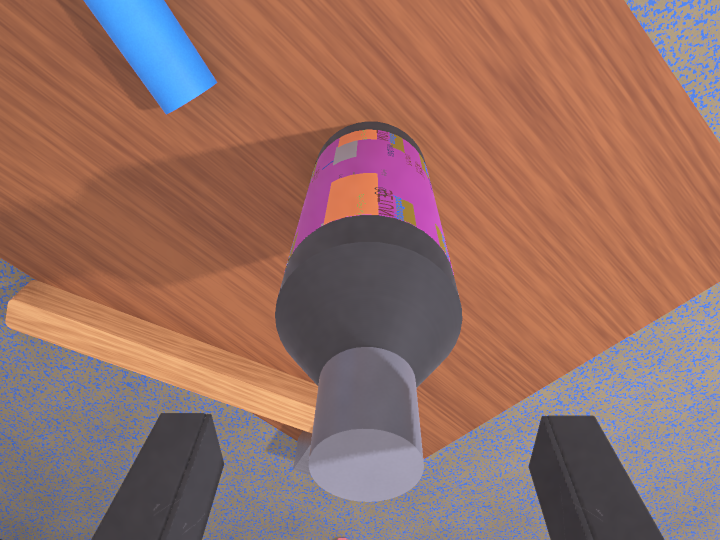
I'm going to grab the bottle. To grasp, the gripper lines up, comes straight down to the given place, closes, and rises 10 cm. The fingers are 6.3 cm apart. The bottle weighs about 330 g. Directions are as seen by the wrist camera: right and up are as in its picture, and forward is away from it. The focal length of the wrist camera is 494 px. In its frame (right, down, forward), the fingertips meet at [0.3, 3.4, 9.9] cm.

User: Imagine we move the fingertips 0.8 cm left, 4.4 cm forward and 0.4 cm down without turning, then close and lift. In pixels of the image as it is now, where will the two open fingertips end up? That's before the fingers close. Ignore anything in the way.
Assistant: [233, 400] and [451, 401]

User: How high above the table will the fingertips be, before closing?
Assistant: 16.2 cm

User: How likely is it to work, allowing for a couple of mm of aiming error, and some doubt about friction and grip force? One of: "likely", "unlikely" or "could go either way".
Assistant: likely

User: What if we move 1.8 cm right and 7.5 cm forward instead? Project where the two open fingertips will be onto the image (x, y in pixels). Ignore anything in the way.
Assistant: [329, 366] and [508, 367]

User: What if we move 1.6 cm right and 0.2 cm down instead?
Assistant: [298, 450] and [617, 453]

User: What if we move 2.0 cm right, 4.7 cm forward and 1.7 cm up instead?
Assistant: [332, 327] and [547, 327]
